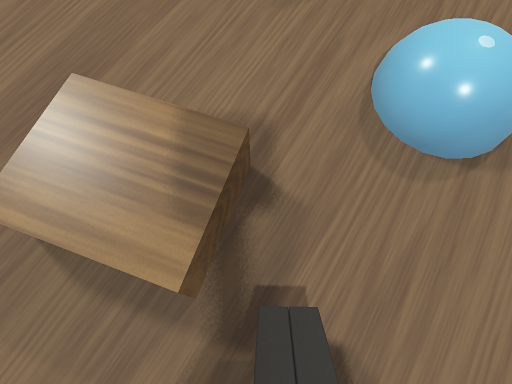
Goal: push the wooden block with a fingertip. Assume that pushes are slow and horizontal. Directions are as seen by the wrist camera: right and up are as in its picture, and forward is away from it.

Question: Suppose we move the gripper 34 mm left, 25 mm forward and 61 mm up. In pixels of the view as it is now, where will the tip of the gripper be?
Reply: [197, 147]

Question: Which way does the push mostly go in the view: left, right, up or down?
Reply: up

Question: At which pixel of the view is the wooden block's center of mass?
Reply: [133, 185]

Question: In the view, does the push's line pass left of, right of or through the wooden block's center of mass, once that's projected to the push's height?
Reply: Right of it

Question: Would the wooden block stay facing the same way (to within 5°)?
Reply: No

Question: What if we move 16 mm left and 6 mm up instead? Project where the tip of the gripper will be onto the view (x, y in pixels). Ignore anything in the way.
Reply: [237, 306]

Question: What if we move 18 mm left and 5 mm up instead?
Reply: [231, 308]

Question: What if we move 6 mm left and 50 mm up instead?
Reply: [269, 170]
